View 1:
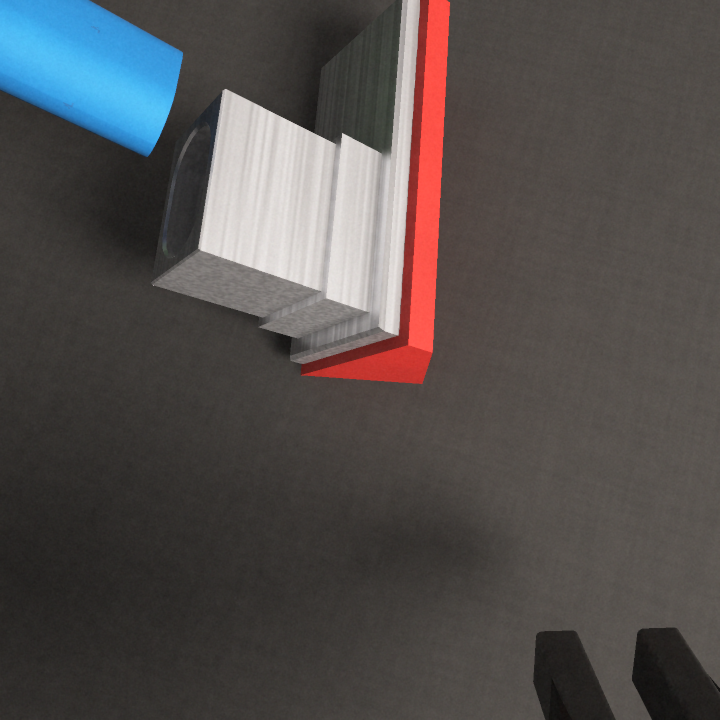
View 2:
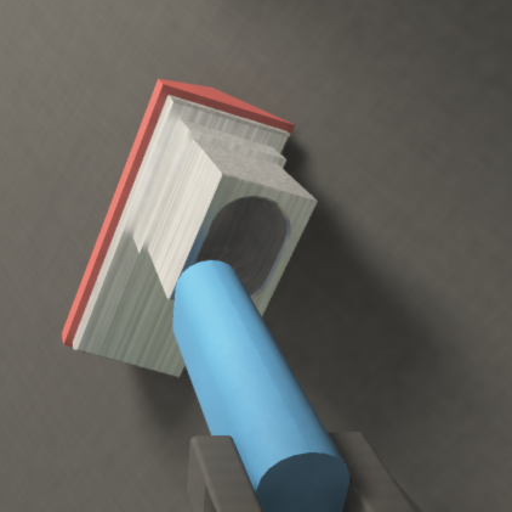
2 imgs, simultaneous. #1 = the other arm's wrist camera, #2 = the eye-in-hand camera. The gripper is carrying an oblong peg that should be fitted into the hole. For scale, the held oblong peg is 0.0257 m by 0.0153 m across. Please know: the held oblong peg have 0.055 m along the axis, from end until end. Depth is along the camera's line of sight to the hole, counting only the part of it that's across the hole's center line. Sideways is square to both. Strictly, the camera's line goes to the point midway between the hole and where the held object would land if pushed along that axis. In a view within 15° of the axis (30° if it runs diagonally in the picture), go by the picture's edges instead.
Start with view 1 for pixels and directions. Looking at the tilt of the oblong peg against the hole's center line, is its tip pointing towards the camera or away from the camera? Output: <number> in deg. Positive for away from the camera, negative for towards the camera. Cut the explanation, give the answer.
-6
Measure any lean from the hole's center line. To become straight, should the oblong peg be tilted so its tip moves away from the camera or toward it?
It should be tilted so its tip moves away from the camera.
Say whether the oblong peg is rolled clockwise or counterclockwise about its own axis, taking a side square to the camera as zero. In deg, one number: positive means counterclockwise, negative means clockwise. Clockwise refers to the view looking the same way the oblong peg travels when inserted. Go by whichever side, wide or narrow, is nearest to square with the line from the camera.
-36
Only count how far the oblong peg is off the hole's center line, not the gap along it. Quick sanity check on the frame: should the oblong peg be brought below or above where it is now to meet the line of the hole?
Below
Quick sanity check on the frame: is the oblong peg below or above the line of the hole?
Above
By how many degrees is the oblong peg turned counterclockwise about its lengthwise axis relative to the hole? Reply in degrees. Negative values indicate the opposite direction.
19
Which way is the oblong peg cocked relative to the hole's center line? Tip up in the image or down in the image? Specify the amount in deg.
down, 3°
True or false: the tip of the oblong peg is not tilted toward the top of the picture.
True
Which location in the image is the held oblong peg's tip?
(164, 103)
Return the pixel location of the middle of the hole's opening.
(185, 189)
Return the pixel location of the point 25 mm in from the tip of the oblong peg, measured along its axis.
(30, 36)
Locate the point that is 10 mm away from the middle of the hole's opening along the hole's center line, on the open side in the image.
(139, 171)
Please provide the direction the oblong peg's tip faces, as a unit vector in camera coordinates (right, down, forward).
[0.82, 0.30, 0.49]
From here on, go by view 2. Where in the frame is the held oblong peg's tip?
(205, 305)
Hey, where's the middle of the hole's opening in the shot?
(241, 251)
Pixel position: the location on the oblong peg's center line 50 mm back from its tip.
(287, 484)
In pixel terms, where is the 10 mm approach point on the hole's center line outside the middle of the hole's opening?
(254, 271)
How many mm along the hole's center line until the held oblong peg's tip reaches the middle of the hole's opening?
9.5 mm
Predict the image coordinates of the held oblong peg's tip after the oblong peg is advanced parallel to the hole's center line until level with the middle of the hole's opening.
(195, 285)
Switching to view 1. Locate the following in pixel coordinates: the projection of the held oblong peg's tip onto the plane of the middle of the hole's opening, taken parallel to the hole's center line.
(208, 124)
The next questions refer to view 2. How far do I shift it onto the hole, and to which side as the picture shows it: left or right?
14.0 mm to the right
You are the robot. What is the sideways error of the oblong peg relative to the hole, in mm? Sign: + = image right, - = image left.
-14.0 mm
